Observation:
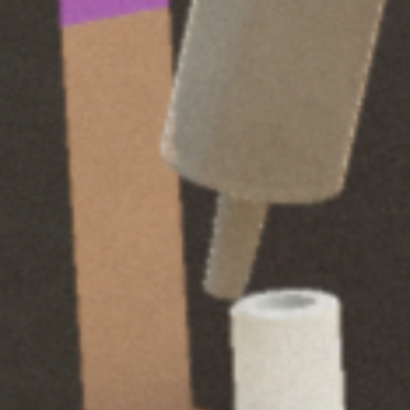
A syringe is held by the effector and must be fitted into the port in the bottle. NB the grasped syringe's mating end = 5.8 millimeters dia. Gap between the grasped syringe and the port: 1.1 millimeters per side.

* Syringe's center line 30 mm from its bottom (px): (276, 57)
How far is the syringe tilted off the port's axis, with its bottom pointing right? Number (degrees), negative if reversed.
-15
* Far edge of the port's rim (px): (283, 295)
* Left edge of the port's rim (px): (251, 304)
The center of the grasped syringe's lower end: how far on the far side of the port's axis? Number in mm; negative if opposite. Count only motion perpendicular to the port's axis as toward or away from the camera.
-8.9
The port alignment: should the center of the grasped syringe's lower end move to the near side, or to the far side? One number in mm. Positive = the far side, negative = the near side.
8.9
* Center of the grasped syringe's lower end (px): (223, 291)
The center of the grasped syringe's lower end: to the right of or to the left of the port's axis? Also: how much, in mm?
Left, 7.1 mm
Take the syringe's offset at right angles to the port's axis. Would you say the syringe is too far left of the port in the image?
Yes
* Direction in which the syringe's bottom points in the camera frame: [-0.25, 0.94, 0.24]
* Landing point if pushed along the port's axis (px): (225, 324)
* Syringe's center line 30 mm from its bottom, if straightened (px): (210, 44)
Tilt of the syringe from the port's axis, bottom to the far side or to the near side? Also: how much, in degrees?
Far side, 8°
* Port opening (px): (284, 302)
